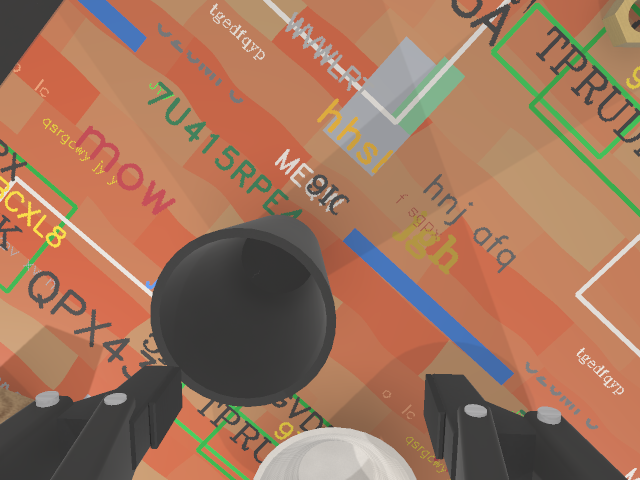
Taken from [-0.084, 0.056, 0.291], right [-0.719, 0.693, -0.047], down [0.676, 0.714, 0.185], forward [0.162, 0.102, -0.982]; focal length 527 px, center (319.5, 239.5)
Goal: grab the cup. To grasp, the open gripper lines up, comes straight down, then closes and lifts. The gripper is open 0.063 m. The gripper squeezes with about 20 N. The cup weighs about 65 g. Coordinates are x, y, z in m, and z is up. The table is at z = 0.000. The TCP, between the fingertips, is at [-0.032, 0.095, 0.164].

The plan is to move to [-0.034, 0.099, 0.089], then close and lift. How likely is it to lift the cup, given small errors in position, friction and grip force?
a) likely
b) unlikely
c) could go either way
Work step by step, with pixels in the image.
Open fingertips: [250, 304] and [408, 308]
Their height above the table: 0.089 m
Way in: clear.
The fingers overlap it by 0.019 m from their tips.
Width at the pads: 0.005 m
Once gripped, the pads press on it about 5° from head-on.
Weight: about 65 g
Center of mass: [265, 280], 0.032 m horizontally from the middle of where it's gripped
The pads can hold that.
Answer: a
